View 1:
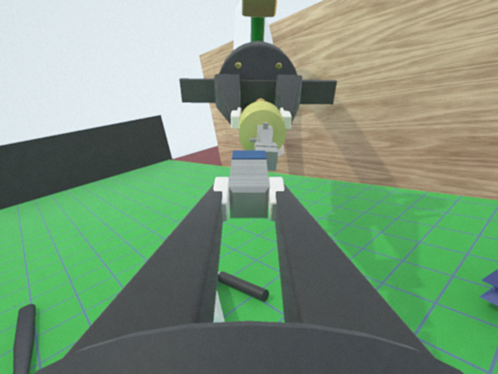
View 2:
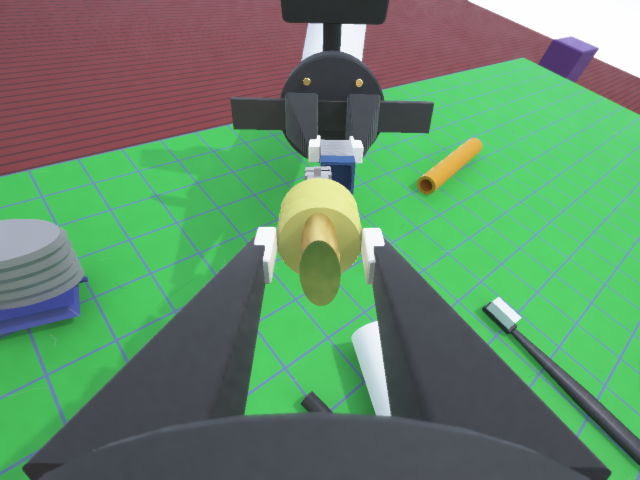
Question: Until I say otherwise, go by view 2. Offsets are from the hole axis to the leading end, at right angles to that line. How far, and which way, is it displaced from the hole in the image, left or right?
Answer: 8.3 mm left
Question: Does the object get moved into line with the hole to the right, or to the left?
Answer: right
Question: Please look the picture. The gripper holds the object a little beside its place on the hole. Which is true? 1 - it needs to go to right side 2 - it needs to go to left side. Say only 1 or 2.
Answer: 1
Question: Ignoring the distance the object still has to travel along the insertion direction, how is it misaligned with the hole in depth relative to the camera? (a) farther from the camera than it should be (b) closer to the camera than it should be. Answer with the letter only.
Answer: b
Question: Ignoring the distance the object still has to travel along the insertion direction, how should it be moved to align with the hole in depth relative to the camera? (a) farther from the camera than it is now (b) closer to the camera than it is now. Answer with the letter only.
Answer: a
